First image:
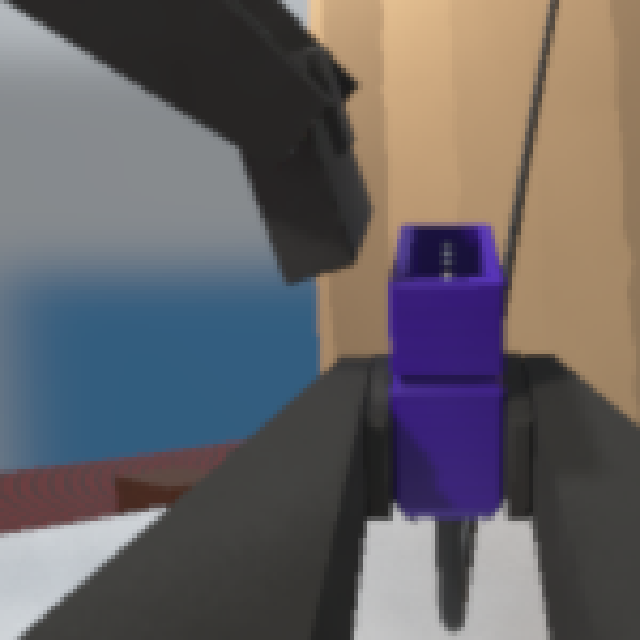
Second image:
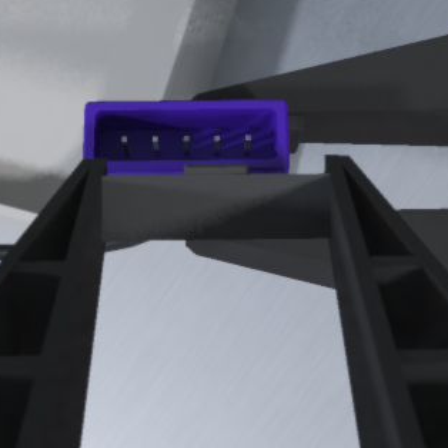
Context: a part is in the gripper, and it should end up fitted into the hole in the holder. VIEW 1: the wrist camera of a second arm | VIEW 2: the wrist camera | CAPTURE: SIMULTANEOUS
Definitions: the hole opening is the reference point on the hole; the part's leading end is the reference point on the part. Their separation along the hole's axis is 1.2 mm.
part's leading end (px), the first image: (334, 245)
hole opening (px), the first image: (446, 249)
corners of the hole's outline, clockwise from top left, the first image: (413, 226), (478, 225), (488, 278), (405, 278)
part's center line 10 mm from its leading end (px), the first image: (301, 147)
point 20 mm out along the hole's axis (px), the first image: (444, 48)
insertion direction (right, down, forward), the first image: [0.01, 0.99, 0.11]
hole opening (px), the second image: (185, 134)
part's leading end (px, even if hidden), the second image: (214, 208)
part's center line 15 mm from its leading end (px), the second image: (216, 207)
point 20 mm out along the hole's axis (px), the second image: (181, 71)
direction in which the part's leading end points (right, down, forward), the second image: [-0.02, 0.11, 0.99]
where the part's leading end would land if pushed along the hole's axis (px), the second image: (214, 211)
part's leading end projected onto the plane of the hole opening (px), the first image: (335, 257)

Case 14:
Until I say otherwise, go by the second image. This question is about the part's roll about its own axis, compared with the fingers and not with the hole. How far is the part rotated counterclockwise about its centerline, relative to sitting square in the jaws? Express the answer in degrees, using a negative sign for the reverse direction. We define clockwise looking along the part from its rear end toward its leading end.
-0.2

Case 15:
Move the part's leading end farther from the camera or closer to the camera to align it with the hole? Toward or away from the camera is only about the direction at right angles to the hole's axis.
farther

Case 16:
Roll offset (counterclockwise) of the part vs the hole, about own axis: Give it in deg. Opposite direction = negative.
0.1

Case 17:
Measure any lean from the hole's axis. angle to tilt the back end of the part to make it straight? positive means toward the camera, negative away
-17.1°

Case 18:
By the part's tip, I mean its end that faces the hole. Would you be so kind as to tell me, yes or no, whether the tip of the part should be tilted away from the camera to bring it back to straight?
No
